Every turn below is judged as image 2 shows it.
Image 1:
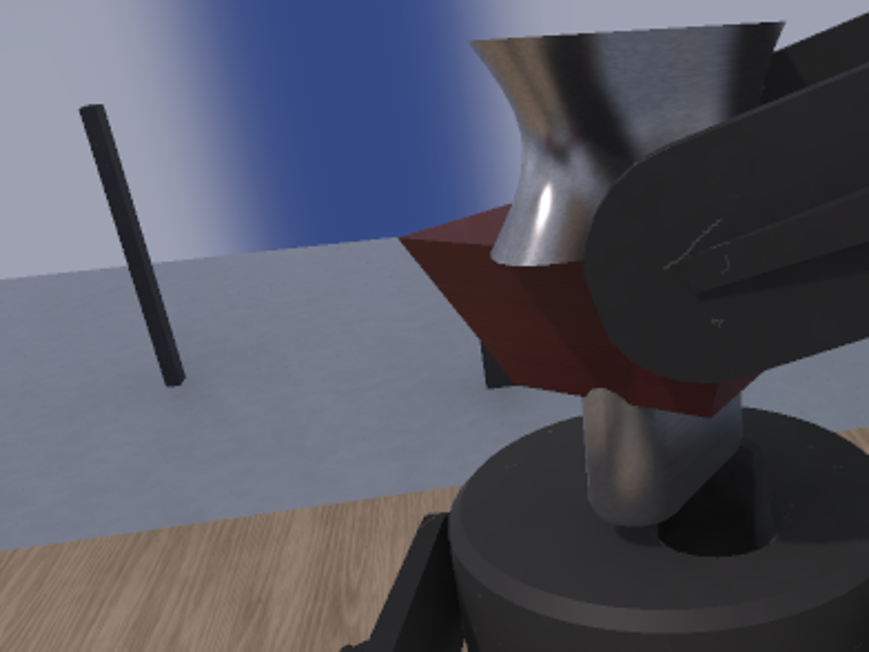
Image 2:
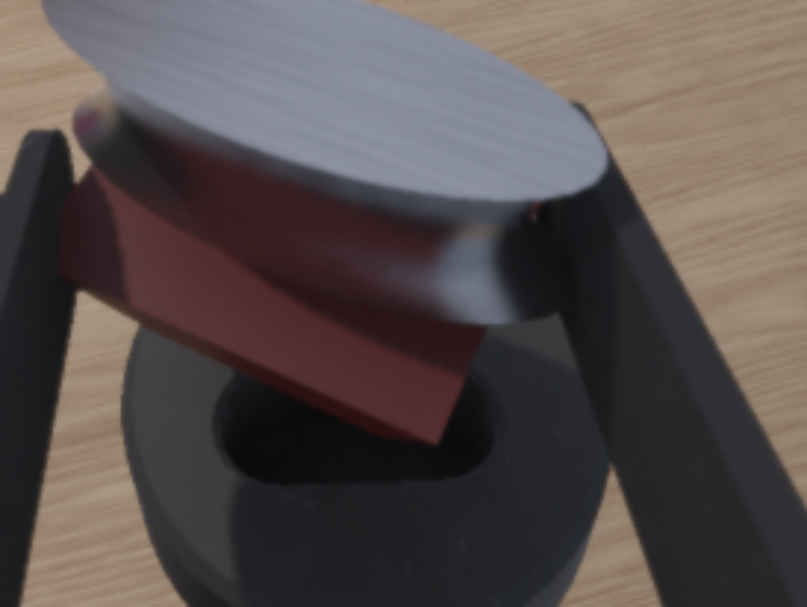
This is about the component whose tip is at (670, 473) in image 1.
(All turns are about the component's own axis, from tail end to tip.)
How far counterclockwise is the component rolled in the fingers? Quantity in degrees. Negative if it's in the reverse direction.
-29.1
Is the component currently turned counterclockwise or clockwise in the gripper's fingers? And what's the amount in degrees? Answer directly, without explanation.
clockwise, 29.1°
